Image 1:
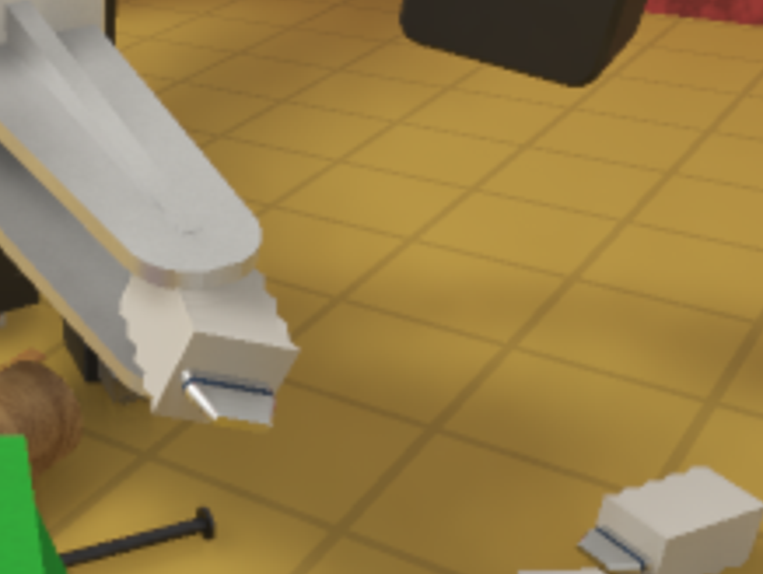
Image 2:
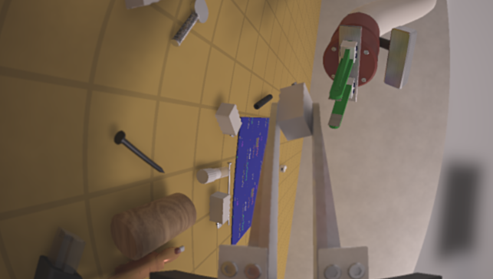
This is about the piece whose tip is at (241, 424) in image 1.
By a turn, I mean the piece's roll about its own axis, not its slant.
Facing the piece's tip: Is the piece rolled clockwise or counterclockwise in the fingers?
Clockwise
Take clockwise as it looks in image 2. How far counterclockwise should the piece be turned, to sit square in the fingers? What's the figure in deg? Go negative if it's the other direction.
-19
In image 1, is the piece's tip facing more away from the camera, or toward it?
Toward
